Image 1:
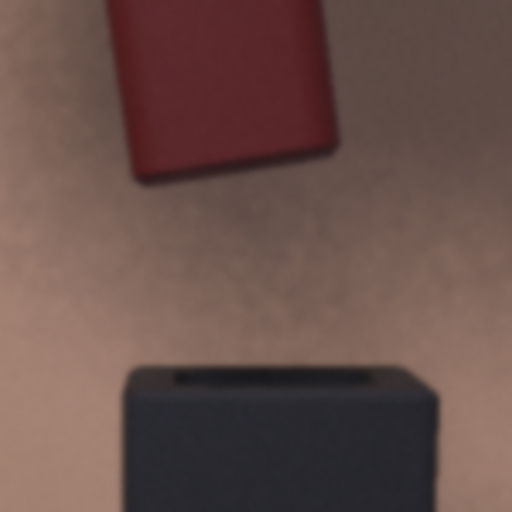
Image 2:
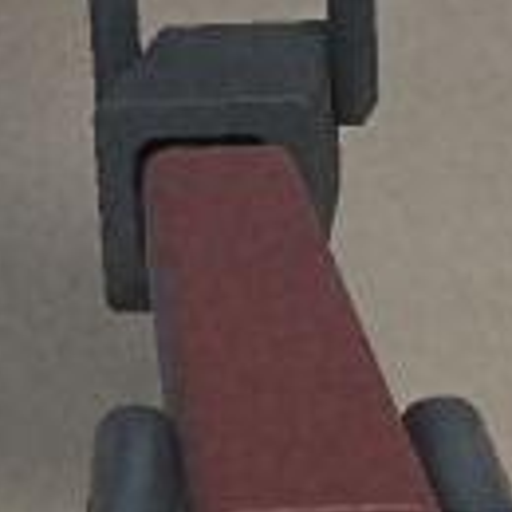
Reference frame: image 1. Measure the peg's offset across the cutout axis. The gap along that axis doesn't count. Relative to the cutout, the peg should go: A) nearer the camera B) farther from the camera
B

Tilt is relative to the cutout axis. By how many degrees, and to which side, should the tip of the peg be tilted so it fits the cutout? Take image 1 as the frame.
9° to the left

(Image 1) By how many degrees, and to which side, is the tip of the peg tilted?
9° to the right

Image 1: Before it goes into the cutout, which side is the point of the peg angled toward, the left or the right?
It's angled toward the right.

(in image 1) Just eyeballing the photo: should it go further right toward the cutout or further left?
It should go further right.

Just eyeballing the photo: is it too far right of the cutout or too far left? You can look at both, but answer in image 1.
It's too far left.

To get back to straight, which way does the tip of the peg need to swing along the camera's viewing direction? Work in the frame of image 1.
Away from the camera

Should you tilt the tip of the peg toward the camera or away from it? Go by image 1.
away

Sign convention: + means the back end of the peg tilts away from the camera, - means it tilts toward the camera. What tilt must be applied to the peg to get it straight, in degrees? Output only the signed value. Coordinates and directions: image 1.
-2
